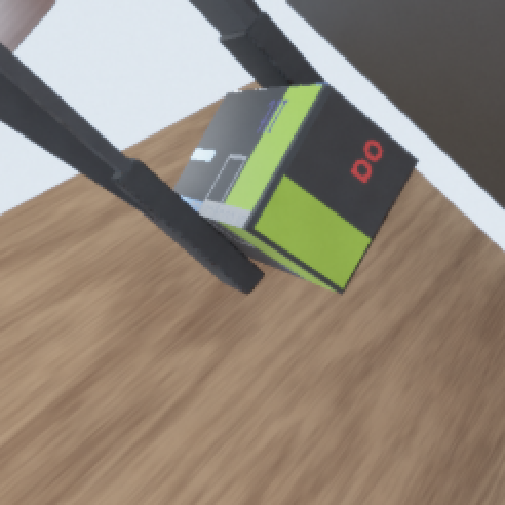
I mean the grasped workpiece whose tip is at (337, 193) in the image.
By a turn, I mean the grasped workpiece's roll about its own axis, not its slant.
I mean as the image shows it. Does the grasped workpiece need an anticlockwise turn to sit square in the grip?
No

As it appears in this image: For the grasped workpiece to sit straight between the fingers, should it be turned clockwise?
Yes

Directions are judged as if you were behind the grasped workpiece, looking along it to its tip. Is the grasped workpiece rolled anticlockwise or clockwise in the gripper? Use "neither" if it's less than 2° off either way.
Clockwise
